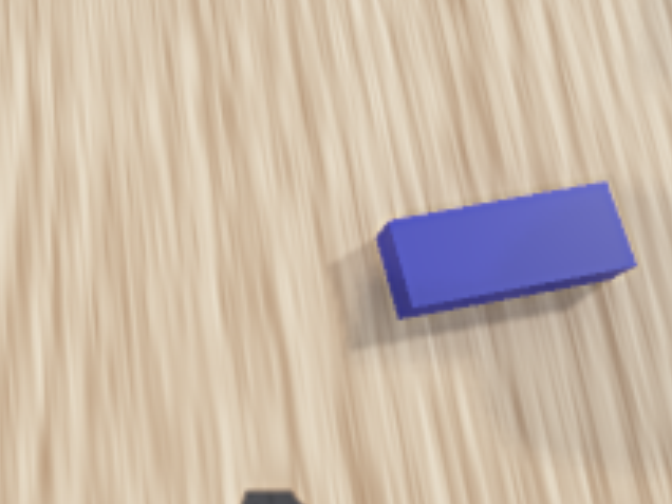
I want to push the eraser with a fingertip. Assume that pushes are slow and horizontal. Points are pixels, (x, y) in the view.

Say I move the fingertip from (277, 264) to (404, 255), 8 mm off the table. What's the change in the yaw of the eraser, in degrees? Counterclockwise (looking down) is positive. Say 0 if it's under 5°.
0
